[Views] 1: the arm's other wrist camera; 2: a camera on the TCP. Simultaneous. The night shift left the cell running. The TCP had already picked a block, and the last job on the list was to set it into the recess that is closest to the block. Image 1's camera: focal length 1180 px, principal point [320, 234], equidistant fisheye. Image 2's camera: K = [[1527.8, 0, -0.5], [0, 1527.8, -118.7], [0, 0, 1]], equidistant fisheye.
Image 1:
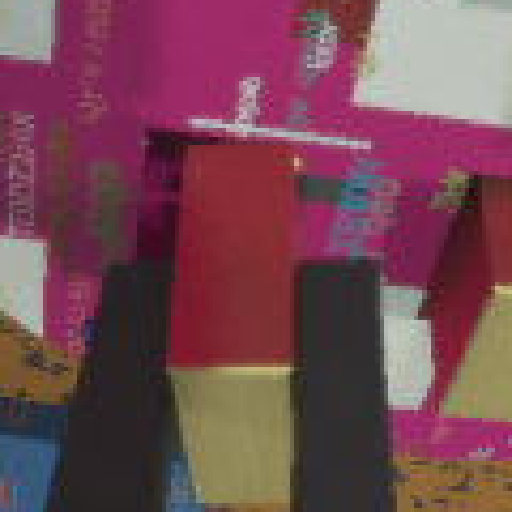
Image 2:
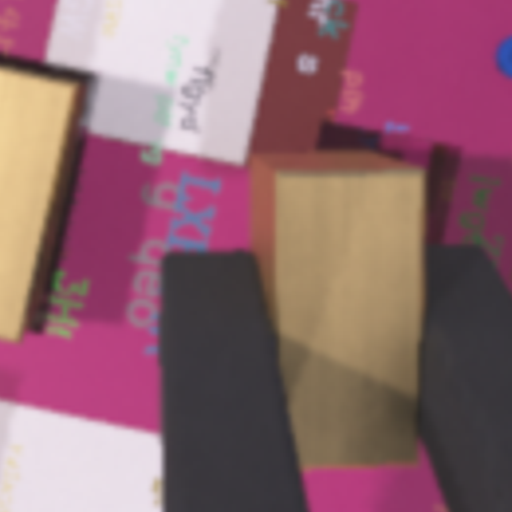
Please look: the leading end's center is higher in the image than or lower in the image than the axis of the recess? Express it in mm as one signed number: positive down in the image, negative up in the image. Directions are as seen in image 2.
1
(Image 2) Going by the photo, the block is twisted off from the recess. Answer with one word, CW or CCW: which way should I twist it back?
CW
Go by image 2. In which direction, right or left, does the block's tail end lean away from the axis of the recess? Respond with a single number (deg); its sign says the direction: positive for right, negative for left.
-1
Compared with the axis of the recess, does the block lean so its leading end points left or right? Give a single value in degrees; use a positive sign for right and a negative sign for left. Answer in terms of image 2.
1
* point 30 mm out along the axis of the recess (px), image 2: [417, 303]
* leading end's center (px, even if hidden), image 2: [308, 272]
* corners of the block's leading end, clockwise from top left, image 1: [191, 145], [289, 142], [297, 281], [209, 283]
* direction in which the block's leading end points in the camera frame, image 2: [0.10, 0.13, 0.99]
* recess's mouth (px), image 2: [364, 265]
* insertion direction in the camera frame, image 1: [0.00, -0.72, 0.69]
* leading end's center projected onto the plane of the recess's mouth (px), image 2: [307, 272]
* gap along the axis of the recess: 0 mm
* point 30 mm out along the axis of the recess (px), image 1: [182, 417]
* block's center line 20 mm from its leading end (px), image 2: [330, 299]
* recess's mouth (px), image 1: [199, 219]
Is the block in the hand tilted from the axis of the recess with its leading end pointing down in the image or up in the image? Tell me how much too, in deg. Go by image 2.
1 degree up
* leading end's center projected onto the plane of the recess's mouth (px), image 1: [247, 215]
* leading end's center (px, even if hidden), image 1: [247, 217]
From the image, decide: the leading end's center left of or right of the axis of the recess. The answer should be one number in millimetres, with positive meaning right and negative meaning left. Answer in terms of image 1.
6
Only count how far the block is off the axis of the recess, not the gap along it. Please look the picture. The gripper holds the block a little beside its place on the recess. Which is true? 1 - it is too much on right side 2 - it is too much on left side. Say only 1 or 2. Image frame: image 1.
1
